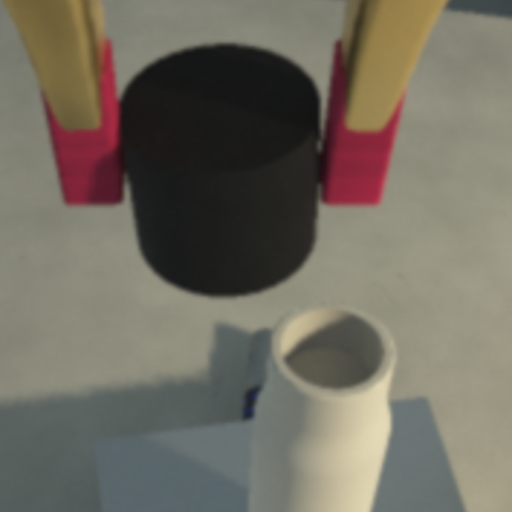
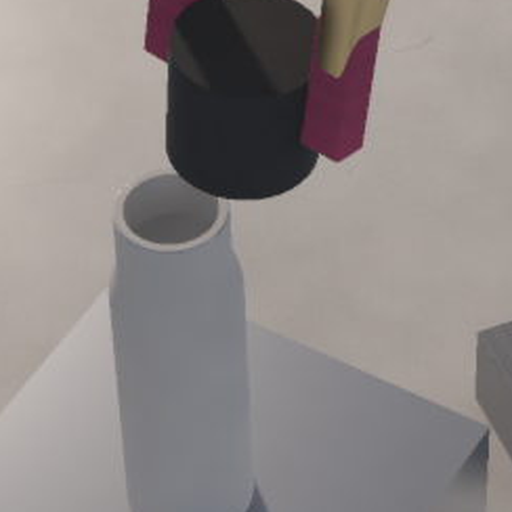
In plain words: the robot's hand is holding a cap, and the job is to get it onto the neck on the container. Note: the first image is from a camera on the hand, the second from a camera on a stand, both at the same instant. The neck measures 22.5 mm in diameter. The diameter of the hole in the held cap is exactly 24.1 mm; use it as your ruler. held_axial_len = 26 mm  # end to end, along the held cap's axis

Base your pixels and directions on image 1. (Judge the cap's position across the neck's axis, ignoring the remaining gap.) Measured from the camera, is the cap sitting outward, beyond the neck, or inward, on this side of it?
Inward
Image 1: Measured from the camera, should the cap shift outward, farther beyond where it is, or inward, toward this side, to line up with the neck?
Outward
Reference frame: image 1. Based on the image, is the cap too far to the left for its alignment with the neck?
Yes
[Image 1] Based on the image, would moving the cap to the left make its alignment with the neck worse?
Yes
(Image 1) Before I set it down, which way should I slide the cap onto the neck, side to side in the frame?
Right
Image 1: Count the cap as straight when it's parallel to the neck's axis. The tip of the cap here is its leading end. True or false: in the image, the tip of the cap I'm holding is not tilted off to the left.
True
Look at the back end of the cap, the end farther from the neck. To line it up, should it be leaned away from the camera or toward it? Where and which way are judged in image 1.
Away
